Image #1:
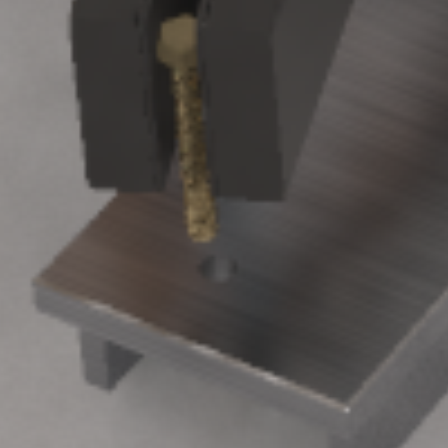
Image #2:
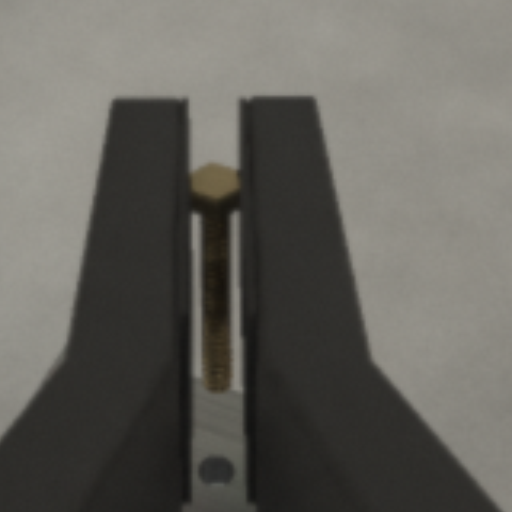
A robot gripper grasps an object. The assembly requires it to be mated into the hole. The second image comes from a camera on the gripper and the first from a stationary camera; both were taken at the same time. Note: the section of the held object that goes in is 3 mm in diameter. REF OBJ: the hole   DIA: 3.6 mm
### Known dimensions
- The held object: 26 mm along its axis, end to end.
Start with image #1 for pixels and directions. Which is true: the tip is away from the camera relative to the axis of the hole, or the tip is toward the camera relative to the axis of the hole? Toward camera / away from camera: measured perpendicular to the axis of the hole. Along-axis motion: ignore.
Toward
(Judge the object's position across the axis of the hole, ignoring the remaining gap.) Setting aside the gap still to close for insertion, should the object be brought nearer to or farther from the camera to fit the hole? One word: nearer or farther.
farther
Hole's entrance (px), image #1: [218, 267]
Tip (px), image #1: [202, 231]
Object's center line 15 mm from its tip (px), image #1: [191, 116]
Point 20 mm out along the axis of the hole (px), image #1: [203, 116]
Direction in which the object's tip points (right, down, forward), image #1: [-0.06, 0.74, 0.67]
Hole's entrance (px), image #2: [216, 471]
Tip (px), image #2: [217, 382]
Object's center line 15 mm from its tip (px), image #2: [216, 268]
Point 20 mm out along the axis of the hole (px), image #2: [214, 323]
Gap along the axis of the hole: 8.2 mm
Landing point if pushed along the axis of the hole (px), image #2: [218, 440]
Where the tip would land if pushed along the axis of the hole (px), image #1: [209, 292]
